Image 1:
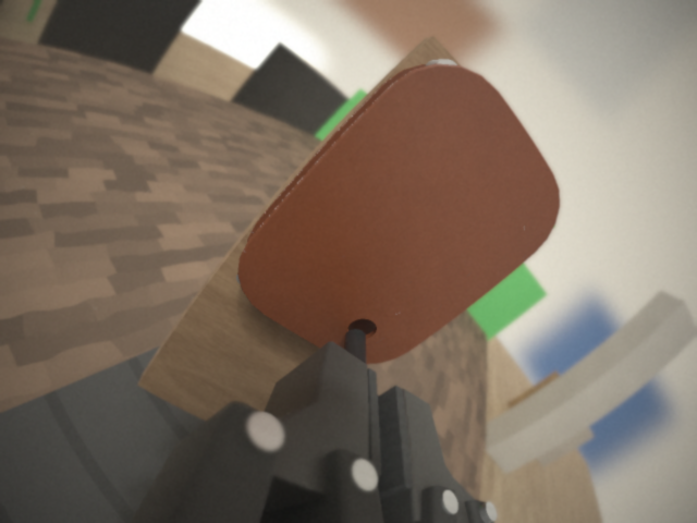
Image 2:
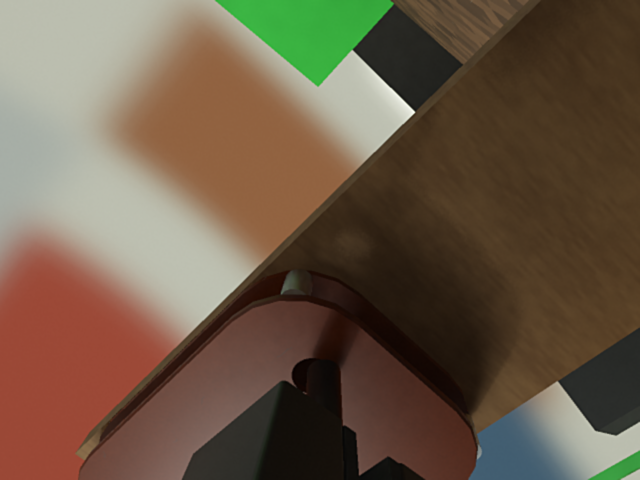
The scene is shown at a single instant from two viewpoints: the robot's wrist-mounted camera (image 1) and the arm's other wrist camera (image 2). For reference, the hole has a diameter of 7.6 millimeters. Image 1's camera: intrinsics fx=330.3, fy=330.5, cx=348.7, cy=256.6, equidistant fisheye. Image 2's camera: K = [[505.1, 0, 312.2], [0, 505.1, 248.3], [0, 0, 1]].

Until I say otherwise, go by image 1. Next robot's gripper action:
Tilt the held part's rear end 3° right and 5° farther from the camera, pivoting on its tip. Move the held part 1.9 mm right and 1.7 mm closer to the camera. Then push it straight in.
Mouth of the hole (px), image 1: [362, 329]
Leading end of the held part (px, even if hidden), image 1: [355, 335]
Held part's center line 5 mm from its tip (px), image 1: [355, 348]
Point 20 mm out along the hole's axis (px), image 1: [368, 392]
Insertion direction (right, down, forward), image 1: [-0.04, -0.53, 0.85]
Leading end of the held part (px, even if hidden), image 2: [324, 369]
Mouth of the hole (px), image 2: [313, 376]
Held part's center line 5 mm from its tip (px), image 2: [323, 390]
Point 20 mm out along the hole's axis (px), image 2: [300, 469]
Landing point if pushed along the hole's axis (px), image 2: [324, 368]
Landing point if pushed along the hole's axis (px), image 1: [355, 334]
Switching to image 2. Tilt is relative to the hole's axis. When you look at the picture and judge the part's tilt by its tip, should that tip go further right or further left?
The tip should go further right.
